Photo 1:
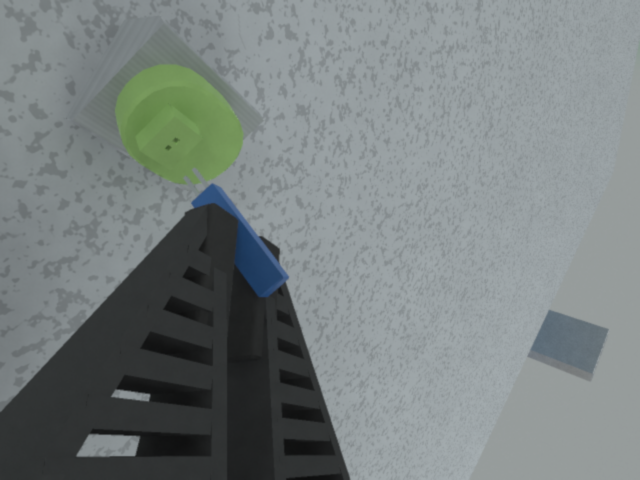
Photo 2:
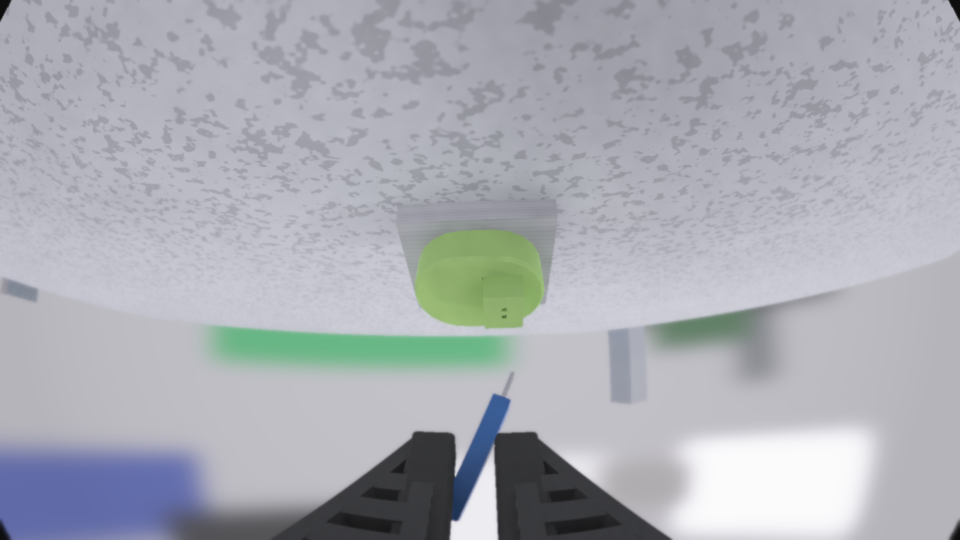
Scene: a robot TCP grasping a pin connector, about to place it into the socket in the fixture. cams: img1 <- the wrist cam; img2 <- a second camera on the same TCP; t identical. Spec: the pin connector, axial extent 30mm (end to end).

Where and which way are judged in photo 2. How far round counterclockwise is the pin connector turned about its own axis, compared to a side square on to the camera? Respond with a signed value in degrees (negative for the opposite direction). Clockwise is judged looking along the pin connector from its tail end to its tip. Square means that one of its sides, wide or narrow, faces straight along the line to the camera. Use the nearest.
5
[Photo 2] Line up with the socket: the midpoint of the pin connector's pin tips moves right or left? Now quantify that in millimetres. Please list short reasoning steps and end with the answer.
Tip at (512, 375), socket at (504, 313)
Gap along the axis ≈ 14.1 mm
Pushed straight in, it lands at (508, 318)
Its miss has a component of 4.2 px right
Scale that way ≈ 4.52 px/mm
Offset = 4.2 / 4.52 = 0.9 mm
Answer: left, 0.9 mm
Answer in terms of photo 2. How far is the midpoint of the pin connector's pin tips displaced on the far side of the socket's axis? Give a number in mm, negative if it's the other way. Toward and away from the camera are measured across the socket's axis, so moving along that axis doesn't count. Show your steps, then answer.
Photo 2: tip at (512, 375), socket at (504, 313)
Photo 1: tip at (189, 173), socket at (172, 144)
Let g be the gap along the axis, d the offset away from photo 2's camera, and s the offset to the right in photo 2
s ≈ 0.9 mm
In photo 2 it looks 12.5 mm out along the axis: 0.8 g + 0.6 d = 12.5
In photo 1 it looks 6.5 mm out along the axis: 0.56 g - 0.45 d - 0.69 s = 6.5
Solving: g = 14.2 mm, d = 1.9 mm
Answer: 1.9
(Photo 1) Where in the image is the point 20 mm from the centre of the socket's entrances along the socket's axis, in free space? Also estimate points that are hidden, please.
(194, 198)
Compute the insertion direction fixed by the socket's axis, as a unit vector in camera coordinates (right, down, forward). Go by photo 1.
[-0.43, -0.68, 0.59]
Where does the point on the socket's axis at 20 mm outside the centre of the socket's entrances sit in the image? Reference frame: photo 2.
(508, 398)
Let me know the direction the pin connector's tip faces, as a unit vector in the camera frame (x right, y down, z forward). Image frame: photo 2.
[0.39, -0.69, 0.61]
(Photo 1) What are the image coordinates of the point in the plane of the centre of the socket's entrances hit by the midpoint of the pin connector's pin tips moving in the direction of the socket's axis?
(174, 136)
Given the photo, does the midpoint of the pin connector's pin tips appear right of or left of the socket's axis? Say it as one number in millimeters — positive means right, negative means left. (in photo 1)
1.1
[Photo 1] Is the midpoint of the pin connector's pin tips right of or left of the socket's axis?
right
